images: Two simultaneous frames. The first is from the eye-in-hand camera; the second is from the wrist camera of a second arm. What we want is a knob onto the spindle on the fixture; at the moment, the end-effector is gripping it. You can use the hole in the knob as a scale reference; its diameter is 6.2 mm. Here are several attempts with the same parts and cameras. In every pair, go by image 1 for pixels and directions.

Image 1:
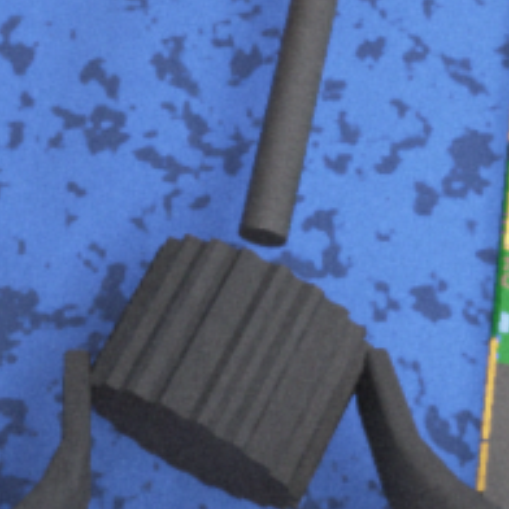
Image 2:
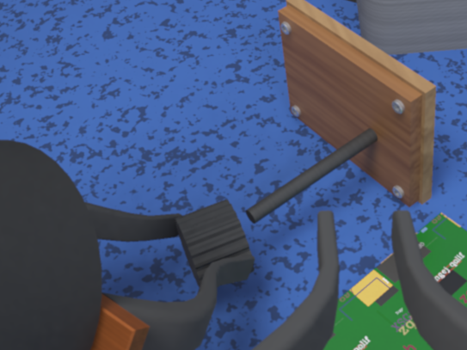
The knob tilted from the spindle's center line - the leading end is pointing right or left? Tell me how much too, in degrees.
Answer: 15.0° right

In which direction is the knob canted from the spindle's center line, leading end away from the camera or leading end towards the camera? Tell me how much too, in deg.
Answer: 1.6° away
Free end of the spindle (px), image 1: (262, 237)

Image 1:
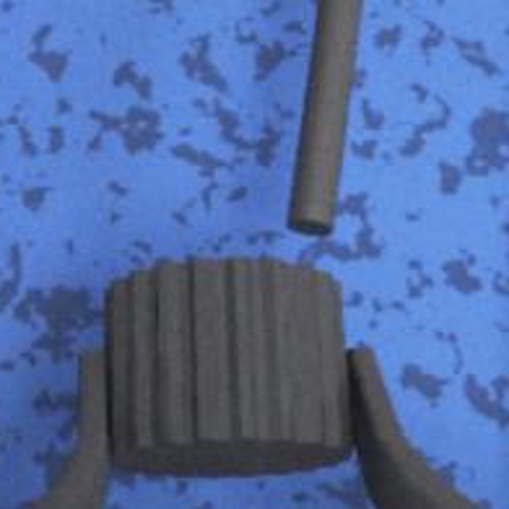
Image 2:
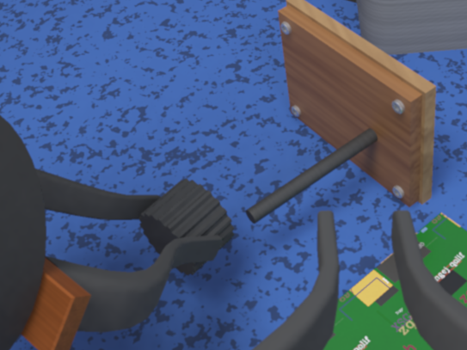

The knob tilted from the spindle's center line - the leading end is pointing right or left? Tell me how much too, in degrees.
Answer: 10.7° left
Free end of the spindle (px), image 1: (309, 228)

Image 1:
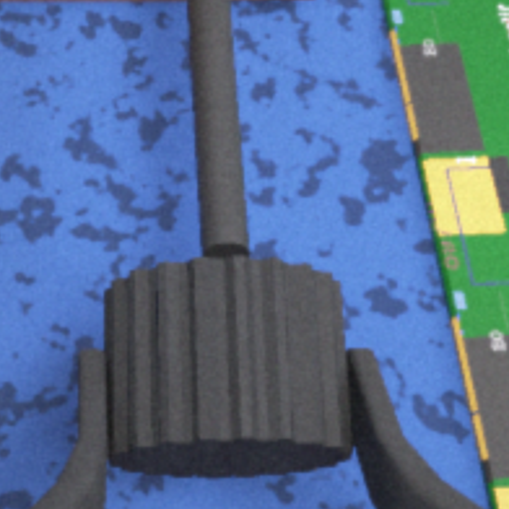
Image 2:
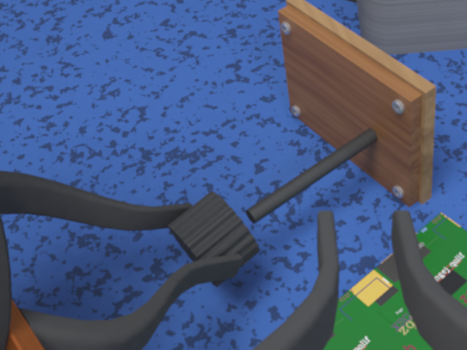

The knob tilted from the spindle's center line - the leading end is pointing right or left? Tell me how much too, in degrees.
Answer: 1.5° right

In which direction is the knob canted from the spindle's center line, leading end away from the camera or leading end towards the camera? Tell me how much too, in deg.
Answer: 9.7° towards
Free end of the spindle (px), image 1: (225, 254)

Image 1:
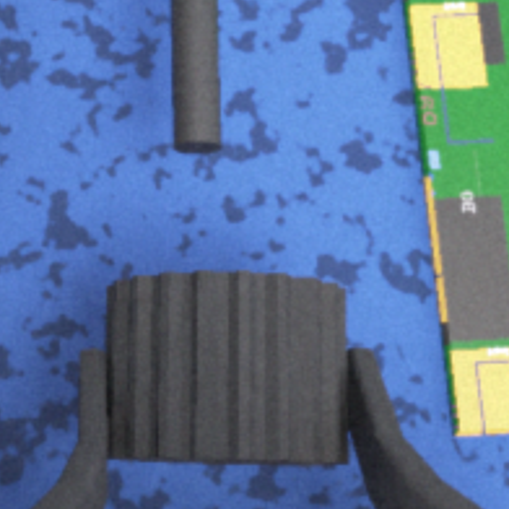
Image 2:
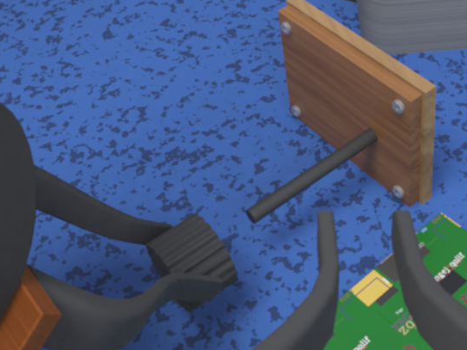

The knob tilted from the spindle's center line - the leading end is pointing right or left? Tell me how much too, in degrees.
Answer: 1.9° right

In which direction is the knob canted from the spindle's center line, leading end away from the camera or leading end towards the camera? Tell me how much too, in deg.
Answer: 1.4° towards
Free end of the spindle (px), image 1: (197, 148)
